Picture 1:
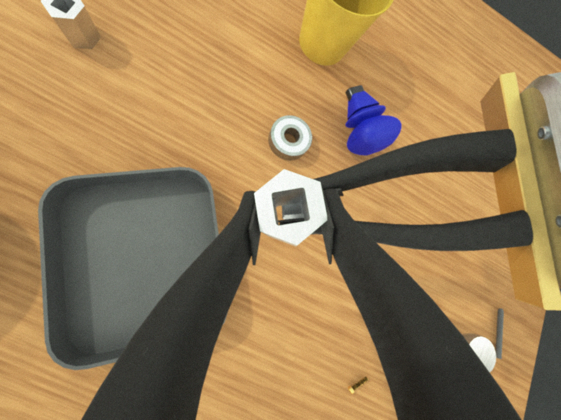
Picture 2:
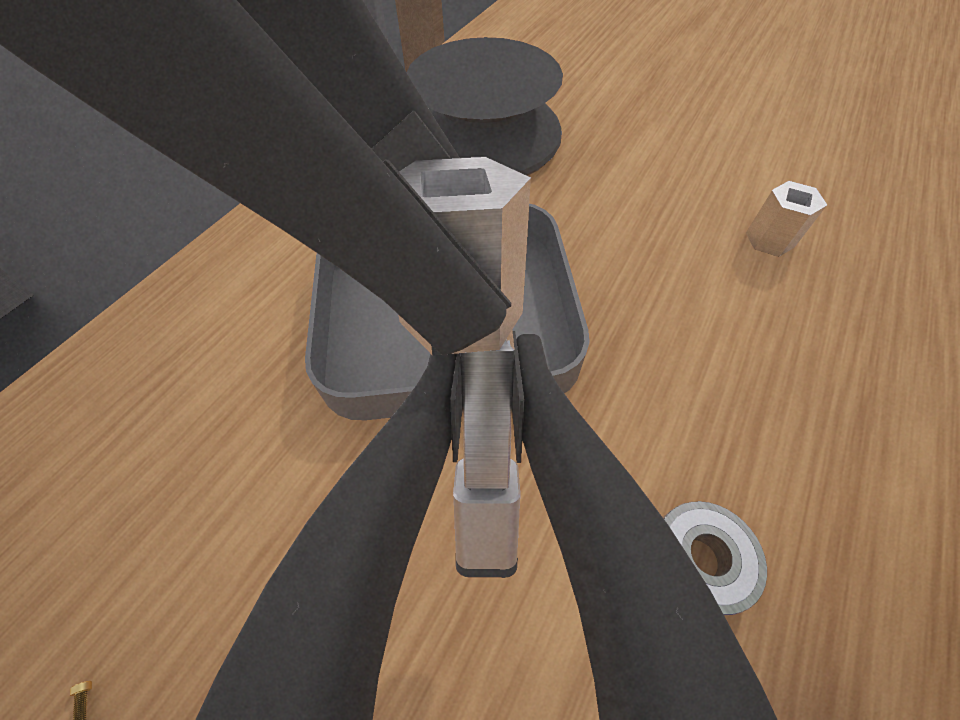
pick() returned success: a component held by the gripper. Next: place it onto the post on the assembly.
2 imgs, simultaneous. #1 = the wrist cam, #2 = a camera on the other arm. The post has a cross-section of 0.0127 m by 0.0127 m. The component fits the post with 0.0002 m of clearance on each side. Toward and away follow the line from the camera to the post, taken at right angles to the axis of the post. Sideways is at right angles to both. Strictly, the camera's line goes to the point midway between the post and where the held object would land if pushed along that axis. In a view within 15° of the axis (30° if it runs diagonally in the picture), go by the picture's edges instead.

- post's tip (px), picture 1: (292, 205)
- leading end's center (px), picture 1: (290, 217)
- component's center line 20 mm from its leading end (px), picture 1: (290, 211)
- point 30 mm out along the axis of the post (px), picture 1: (274, 194)
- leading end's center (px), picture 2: (461, 318)
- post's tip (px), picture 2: (487, 332)
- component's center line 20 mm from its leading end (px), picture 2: (457, 243)
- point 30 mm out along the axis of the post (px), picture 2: (488, 204)
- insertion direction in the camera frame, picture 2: [0.00, 0.88, 0.47]
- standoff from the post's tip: 3.5 mm
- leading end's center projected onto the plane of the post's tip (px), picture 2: (462, 331)
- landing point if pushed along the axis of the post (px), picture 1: (292, 217)
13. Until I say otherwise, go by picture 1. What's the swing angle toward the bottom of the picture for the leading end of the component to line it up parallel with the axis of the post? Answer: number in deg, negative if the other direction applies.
-7
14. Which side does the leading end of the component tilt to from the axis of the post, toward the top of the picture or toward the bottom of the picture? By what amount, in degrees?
7° down
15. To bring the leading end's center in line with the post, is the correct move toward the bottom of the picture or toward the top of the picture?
up
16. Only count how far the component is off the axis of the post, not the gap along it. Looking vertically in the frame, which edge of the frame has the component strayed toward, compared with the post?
The bottom edge
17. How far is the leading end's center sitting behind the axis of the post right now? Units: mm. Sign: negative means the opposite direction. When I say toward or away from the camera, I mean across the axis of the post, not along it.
-3.1
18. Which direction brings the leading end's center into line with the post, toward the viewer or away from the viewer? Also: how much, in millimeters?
3.1 mm away
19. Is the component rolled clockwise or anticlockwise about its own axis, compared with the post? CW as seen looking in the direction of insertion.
anticlockwise
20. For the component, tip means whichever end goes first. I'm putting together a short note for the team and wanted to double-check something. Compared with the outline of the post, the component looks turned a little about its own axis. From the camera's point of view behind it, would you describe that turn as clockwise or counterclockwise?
Counterclockwise
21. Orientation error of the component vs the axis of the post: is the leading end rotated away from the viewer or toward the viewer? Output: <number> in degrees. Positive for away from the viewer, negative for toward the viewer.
12
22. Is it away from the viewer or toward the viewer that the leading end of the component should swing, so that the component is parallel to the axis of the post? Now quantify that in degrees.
12° toward
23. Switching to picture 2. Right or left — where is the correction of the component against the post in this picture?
Right
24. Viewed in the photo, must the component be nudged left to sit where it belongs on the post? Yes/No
No
